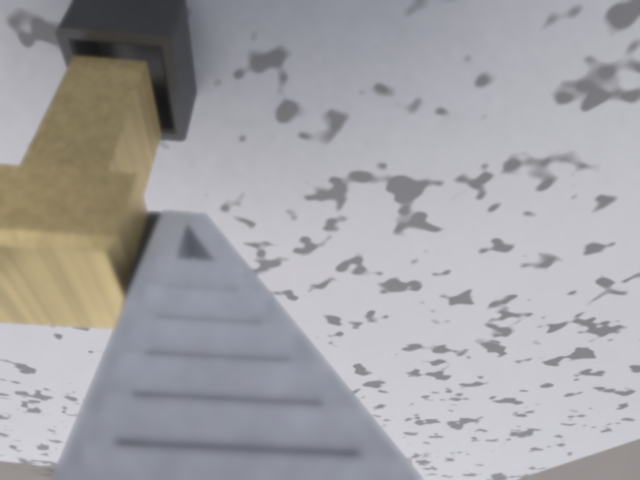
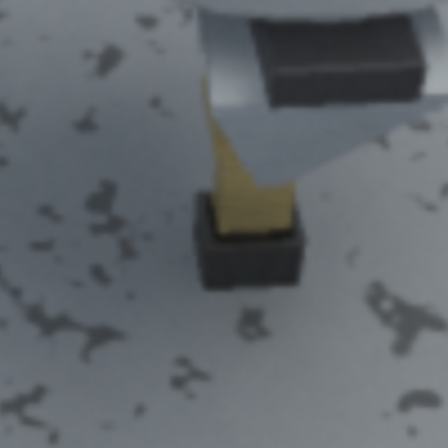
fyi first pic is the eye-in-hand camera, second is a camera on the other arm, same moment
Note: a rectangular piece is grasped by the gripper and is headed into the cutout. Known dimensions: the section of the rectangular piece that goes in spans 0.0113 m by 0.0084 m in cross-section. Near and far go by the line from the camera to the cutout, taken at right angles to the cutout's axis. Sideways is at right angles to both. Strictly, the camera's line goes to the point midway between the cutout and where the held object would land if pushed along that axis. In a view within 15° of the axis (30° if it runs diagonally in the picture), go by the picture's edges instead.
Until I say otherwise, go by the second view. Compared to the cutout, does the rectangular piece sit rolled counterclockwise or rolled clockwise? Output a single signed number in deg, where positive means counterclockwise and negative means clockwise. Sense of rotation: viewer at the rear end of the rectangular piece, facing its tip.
0
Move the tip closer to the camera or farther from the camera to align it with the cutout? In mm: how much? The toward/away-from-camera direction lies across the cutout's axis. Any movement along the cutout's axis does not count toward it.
0 mm
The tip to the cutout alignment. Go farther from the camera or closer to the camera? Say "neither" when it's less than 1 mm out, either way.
neither
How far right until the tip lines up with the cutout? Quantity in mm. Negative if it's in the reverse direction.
0
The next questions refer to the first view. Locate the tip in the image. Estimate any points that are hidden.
x=121, y=96
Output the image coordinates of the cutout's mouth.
x=126, y=90
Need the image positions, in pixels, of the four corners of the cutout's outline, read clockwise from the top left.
x=72, y=41, x=158, y=48, x=173, y=131, x=99, y=126
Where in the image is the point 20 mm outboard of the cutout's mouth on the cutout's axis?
x=83, y=210
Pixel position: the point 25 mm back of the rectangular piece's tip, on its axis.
x=59, y=259
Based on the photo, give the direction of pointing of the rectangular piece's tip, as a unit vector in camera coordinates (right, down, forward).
[0.02, -0.80, 0.60]
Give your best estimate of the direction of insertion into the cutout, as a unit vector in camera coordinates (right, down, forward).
[0.02, -0.80, 0.60]
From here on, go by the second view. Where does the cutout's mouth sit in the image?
x=250, y=217
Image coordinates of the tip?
x=249, y=212
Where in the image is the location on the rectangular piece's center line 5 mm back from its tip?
x=252, y=191
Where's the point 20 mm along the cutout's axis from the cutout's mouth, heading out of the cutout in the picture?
x=260, y=126
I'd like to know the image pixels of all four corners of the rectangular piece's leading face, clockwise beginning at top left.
x=214, y=197, x=278, y=194, x=286, y=228, x=220, y=232
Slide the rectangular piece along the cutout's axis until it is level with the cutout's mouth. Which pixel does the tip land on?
x=249, y=219
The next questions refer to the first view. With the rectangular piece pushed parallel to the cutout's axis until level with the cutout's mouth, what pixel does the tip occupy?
x=123, y=88
